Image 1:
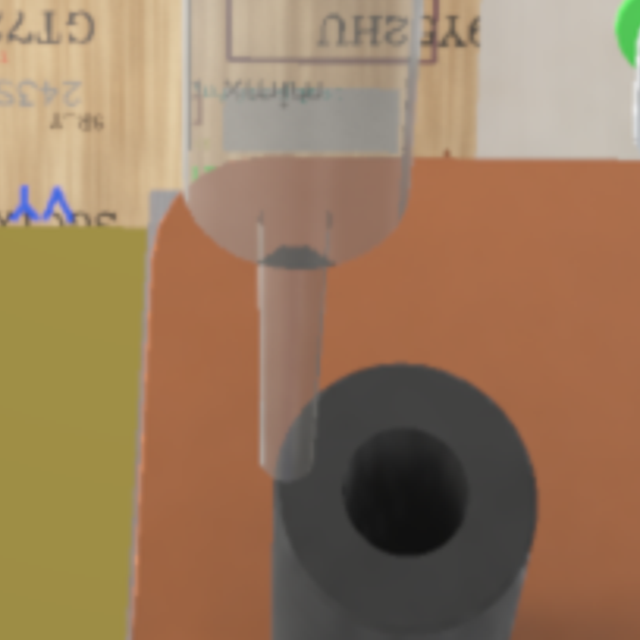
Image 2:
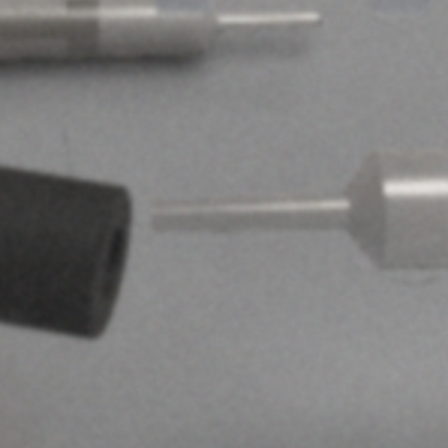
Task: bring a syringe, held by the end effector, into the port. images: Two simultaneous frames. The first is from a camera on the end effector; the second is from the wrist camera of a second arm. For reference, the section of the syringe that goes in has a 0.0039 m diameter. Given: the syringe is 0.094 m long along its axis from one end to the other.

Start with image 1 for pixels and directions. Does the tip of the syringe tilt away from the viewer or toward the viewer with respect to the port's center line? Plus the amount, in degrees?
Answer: Toward, 16 deg

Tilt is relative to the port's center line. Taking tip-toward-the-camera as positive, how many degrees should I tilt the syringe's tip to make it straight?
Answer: -16 degrees

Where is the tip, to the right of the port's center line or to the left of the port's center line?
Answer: Left

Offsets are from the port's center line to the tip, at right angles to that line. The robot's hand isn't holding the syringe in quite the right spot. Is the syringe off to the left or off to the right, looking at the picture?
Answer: It's off to the left.
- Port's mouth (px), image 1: [405, 491]
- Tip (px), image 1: [286, 458]
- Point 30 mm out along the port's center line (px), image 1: [432, 268]
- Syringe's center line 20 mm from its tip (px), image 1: [295, 218]
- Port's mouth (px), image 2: [113, 262]
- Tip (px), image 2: [150, 216]
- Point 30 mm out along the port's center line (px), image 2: [400, 312]
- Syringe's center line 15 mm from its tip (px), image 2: [297, 212]
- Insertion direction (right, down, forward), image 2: [-0.98, -0.14, 0.11]
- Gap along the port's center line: 3.8 mm
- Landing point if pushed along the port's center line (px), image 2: [113, 210]
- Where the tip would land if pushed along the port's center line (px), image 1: [286, 482]
